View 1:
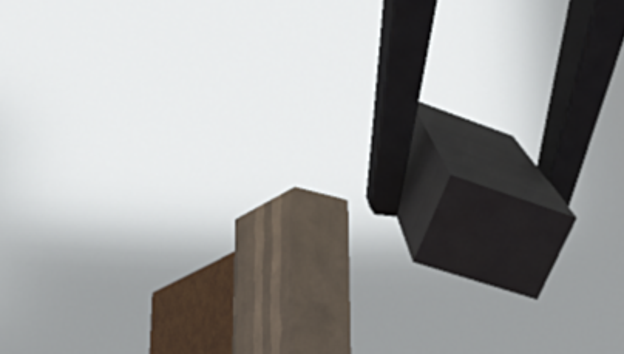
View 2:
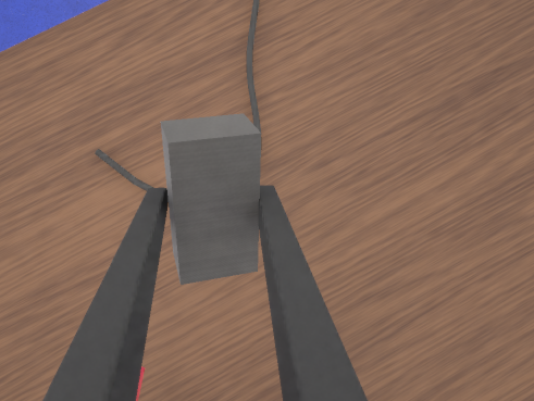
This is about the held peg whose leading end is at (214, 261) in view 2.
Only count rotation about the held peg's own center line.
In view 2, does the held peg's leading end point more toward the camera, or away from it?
away
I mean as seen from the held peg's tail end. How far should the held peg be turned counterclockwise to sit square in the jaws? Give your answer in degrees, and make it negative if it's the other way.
-13
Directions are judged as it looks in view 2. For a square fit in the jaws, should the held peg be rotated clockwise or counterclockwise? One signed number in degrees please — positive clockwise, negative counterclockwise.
+13
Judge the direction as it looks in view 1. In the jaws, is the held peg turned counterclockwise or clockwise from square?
clockwise
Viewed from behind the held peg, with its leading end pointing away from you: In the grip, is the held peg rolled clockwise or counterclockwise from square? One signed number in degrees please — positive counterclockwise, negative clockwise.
+13
